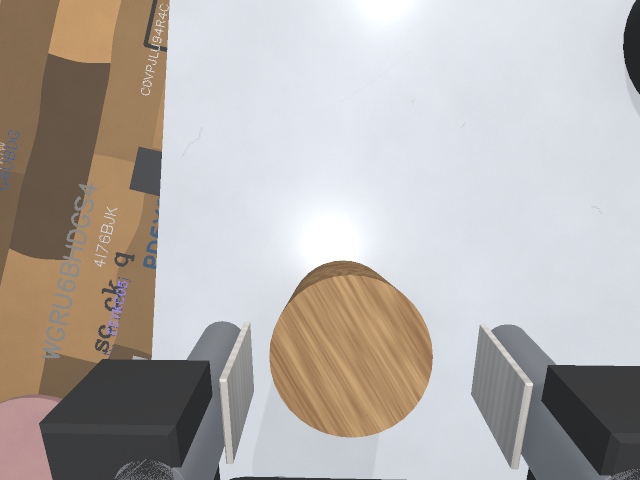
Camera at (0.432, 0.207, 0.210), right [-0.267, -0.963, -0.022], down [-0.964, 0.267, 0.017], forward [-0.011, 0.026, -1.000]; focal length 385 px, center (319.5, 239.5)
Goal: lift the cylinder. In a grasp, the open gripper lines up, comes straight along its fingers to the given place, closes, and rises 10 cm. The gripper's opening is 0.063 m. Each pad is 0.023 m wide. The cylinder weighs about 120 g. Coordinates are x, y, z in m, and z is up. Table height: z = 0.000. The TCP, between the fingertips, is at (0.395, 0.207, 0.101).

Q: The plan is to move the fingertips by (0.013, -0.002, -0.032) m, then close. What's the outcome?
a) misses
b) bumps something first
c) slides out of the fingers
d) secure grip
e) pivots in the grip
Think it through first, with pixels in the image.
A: Open fingertips: (266, 292) and (438, 294)
Their height above the table: 0.069 m
Way in: clear.
The fingers overlap it by 0.008 m from their tips.
Width at the pads: 0.054 m
Once gripped, the pads press on it about 15° from head-on.
Weight: about 120 g
Center of mass: (345, 330)
The pads can hold that.
Answer: d
